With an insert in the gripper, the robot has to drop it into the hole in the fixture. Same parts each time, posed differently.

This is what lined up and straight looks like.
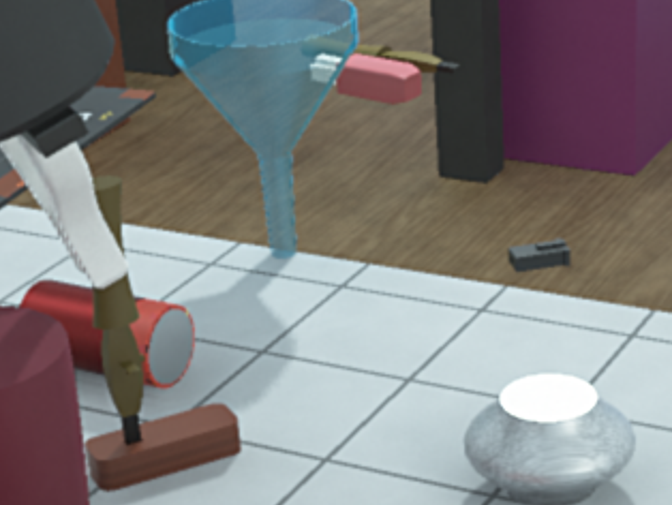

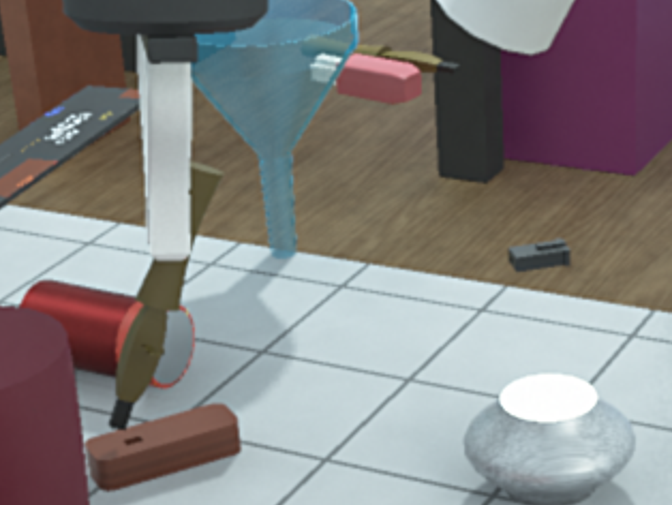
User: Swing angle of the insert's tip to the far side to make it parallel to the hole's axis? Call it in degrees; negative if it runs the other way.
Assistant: 8.8
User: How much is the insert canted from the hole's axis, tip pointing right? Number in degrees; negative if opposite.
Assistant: -24.5
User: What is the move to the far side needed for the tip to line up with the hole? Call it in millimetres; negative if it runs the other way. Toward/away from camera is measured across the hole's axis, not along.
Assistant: 1
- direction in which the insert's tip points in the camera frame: [-0.33, 0.91, 0.24]

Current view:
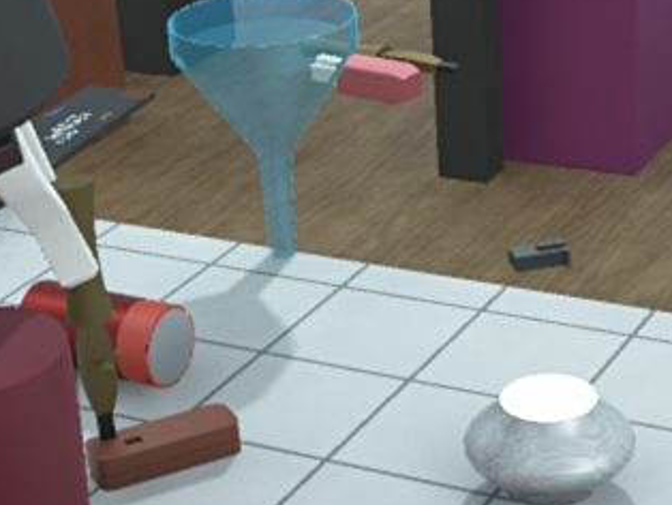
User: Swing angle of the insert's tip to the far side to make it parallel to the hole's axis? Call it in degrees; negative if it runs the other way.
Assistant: 0.0
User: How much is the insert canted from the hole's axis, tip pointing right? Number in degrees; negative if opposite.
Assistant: 0.0
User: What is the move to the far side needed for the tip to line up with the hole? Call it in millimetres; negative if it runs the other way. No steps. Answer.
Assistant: -3
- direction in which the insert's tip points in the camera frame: [0.05, 0.88, 0.47]

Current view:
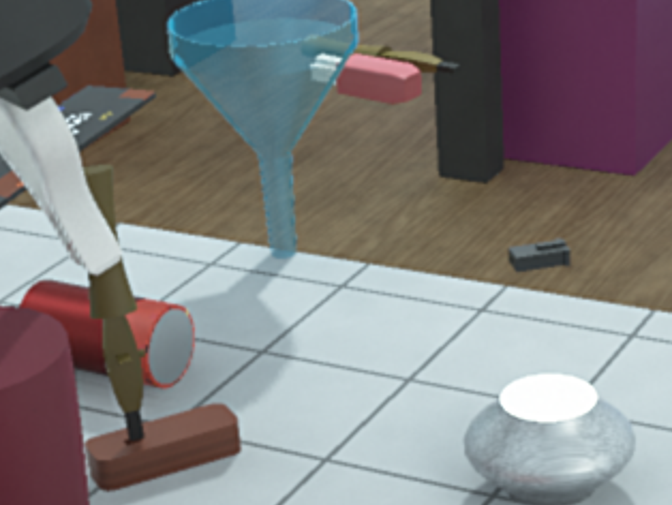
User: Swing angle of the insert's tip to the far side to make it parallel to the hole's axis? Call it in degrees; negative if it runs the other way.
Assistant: 7.8
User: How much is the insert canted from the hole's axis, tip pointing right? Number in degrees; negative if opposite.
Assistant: 2.2
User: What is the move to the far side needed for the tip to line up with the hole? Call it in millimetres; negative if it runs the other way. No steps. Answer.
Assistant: 2
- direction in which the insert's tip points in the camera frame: [0.12, 0.93, 0.35]

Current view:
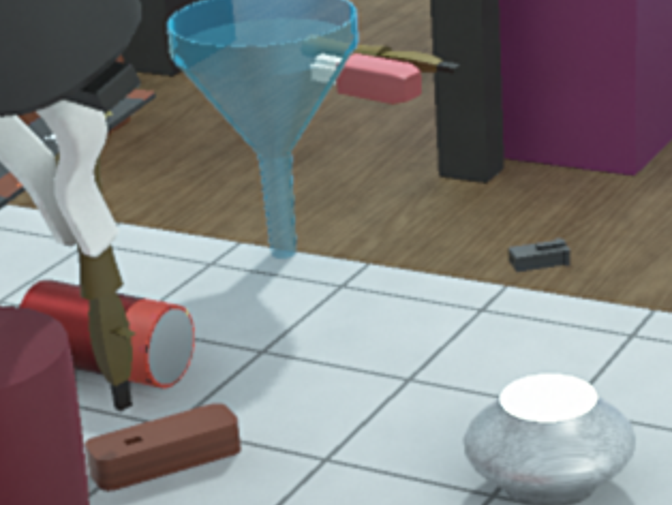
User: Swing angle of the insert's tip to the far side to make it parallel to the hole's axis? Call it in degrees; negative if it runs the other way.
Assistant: -1.6
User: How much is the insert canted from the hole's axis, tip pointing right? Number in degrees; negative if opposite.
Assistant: 2.0
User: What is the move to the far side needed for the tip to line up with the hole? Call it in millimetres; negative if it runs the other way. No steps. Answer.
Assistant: -3
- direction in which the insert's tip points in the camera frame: [0.08, 0.86, 0.50]

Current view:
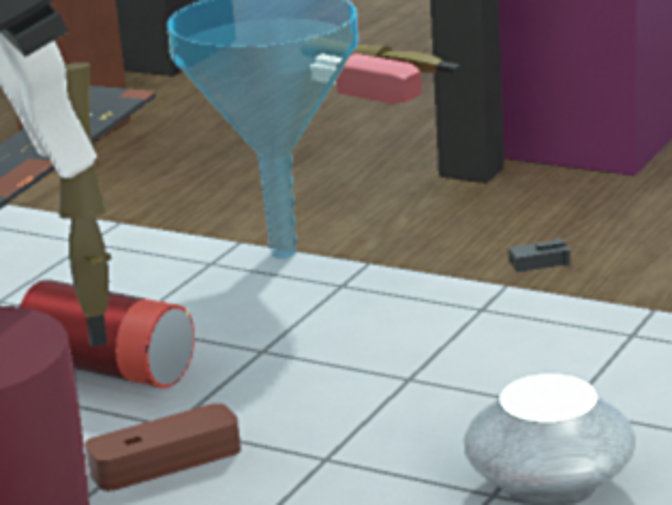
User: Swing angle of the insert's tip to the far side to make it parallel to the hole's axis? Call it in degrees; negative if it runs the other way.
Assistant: 8.0
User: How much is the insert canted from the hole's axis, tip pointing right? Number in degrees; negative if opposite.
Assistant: -1.3
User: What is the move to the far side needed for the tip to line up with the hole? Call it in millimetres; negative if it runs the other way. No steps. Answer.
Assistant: -9
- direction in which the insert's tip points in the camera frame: [0.06, 0.94, 0.34]

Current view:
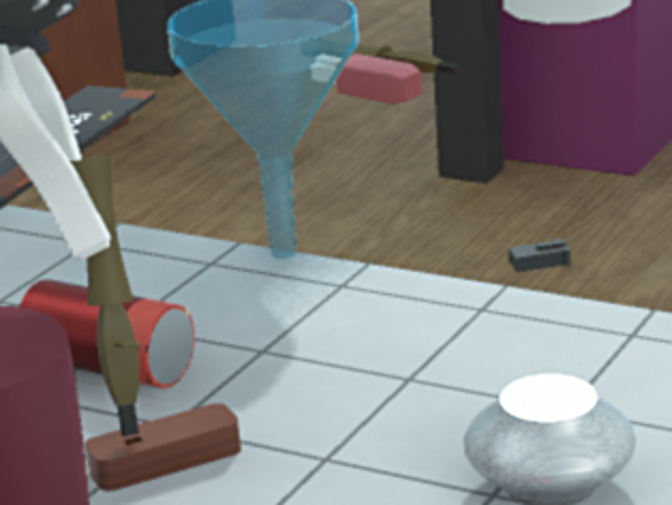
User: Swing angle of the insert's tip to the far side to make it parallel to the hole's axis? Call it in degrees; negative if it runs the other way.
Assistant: 19.8
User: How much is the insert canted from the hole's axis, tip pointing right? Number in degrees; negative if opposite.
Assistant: 0.4
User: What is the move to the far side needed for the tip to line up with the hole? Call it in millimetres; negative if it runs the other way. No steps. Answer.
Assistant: 2
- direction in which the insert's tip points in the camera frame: [0.12, 0.98, 0.15]

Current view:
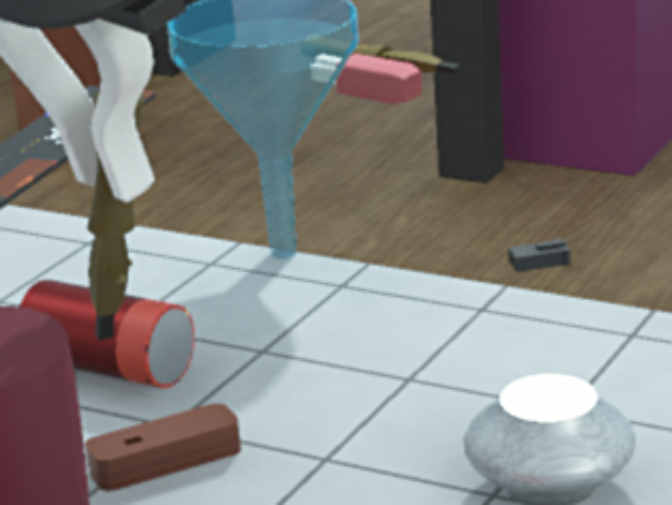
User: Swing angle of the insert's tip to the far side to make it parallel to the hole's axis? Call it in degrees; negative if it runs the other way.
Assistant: -14.3
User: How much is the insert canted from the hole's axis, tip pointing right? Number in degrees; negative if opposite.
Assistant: -9.0
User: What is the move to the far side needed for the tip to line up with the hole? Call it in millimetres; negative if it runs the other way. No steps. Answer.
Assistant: -6
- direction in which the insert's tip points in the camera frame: [-0.15, 0.75, 0.64]
